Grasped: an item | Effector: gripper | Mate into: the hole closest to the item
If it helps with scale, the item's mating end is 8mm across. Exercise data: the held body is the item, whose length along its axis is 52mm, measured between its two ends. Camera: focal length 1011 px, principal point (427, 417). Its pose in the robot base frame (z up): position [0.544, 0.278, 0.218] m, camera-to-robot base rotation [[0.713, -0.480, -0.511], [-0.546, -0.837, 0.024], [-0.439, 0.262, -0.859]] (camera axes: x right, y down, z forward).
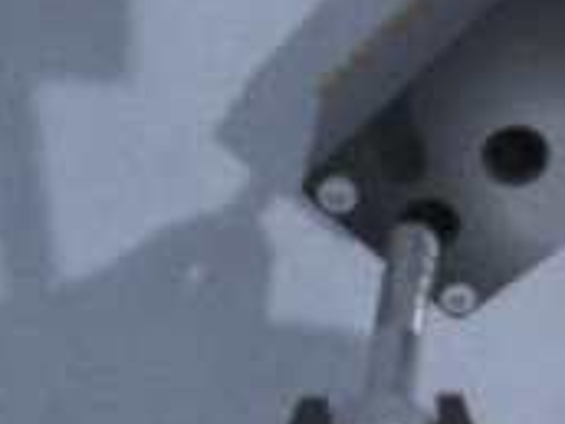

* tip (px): (412, 241)
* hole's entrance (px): (428, 226)
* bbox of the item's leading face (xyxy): [390, 222, 435, 260]
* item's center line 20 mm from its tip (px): (401, 315)
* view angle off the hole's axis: 34°
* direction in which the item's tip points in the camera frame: [0.08, -0.69, 0.72]
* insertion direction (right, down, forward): [0.03, -0.70, 0.71]
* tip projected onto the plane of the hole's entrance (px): (415, 202)
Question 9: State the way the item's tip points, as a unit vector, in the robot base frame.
[0.02, 0.56, -0.83]
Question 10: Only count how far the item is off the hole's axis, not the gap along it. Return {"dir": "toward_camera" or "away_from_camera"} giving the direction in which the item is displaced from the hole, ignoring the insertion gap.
{"dir": "toward_camera"}
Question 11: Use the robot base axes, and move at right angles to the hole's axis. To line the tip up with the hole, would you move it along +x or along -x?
-x
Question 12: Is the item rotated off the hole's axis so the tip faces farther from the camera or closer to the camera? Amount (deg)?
0°
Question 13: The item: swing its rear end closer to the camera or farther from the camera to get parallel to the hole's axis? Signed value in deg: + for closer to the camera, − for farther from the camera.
0
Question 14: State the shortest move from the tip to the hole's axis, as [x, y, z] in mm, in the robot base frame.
[-1.7, -4.1, -3.0]
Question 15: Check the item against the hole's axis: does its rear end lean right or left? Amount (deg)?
3° left
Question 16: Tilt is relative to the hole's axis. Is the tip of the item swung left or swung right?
It's swung right.
